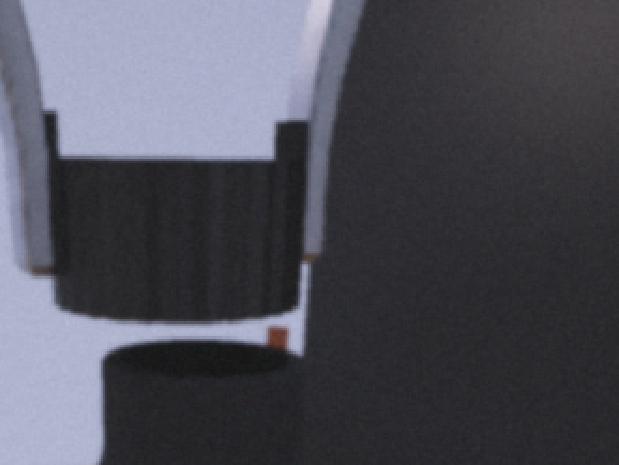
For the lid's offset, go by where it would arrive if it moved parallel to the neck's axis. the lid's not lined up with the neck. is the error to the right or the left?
to the left
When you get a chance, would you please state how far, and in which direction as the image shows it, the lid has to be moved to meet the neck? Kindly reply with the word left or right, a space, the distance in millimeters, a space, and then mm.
right 5.1 mm
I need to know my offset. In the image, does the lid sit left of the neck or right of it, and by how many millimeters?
Left of it, 5.1 mm
